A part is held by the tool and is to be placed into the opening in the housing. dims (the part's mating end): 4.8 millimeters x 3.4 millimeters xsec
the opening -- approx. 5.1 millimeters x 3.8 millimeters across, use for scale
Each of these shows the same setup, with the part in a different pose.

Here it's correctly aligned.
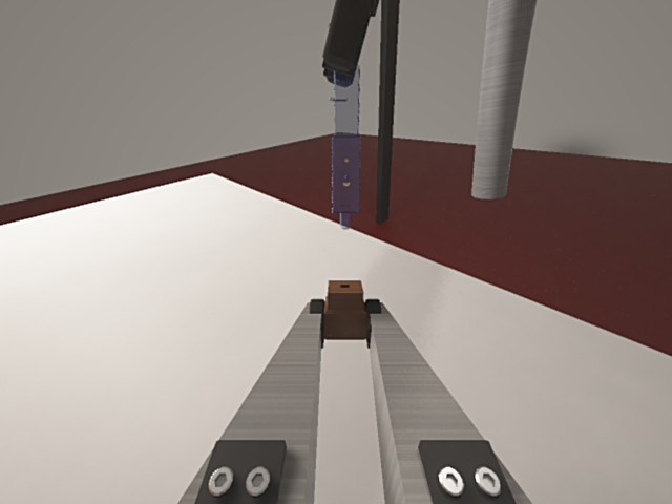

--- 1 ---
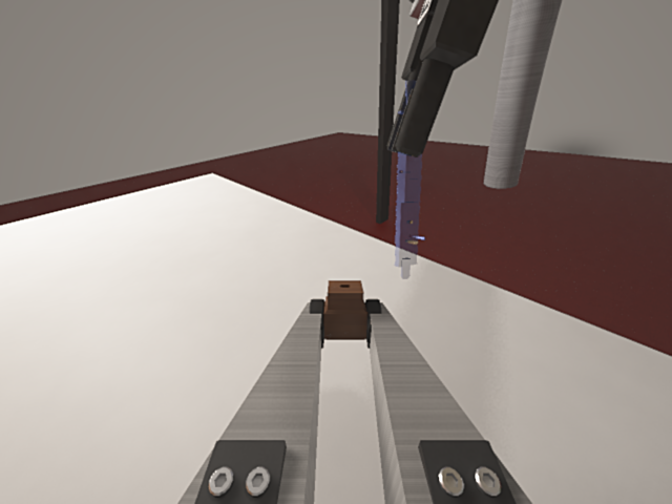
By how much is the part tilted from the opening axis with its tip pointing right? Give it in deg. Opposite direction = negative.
+1.3
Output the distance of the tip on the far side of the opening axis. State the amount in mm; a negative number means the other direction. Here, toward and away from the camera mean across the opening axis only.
+13.6
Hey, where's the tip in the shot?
[405, 278]
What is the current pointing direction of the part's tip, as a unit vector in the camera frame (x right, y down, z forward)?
[0.02, 0.98, 0.21]

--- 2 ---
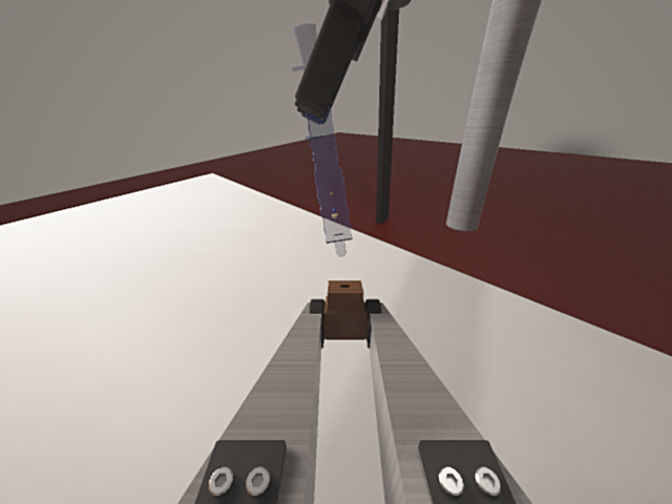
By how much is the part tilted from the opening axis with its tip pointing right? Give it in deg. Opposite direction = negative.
+9.0
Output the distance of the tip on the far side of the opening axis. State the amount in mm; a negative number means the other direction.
-0.1
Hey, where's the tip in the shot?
[341, 256]
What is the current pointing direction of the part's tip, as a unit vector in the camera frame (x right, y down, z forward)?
[0.16, 0.95, 0.27]
